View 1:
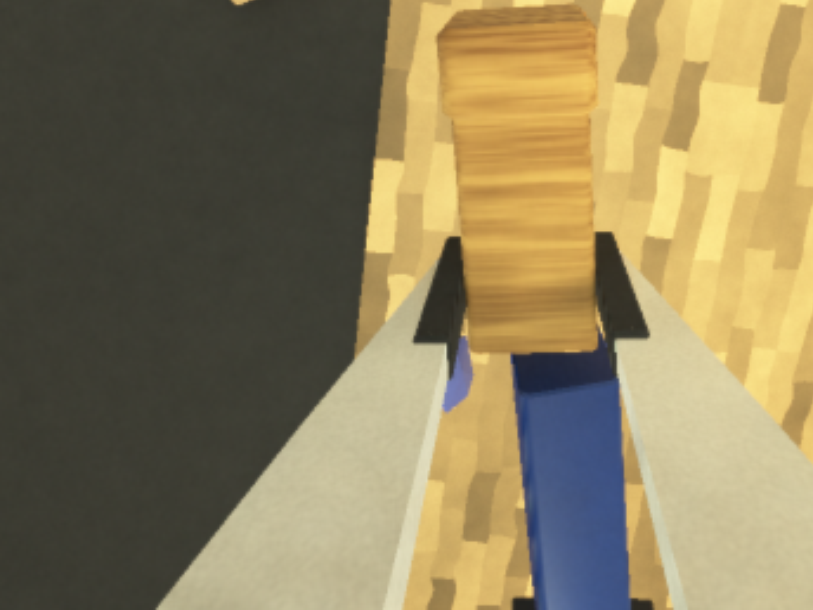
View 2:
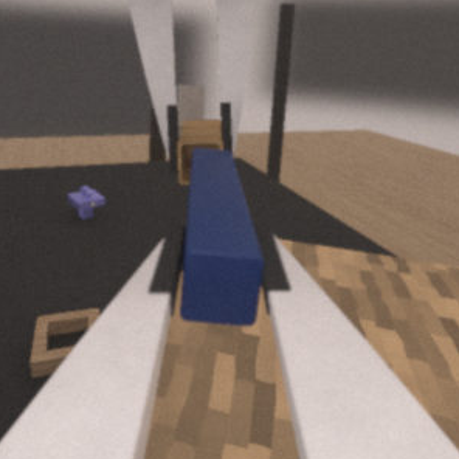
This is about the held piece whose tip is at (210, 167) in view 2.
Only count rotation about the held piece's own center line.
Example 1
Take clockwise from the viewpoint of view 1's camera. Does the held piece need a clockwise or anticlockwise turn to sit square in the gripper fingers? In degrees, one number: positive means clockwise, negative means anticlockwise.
9

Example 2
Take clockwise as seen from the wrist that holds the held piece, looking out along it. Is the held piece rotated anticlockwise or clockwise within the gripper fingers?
clockwise

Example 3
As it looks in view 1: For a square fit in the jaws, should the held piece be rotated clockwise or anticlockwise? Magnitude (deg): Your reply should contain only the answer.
clockwise, 9 degrees

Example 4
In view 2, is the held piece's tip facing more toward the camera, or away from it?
away

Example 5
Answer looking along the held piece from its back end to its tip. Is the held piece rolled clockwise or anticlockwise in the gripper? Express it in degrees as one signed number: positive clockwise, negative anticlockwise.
9
